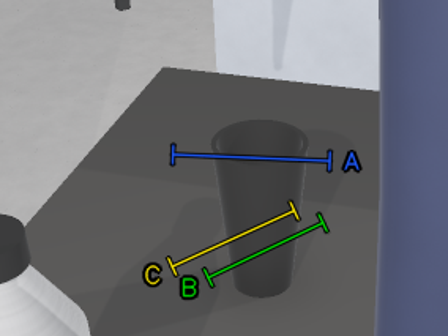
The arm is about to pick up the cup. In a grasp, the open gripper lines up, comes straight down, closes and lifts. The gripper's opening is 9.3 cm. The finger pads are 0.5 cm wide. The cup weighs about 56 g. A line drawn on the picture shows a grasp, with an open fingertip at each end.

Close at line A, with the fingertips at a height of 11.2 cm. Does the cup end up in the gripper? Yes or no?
No
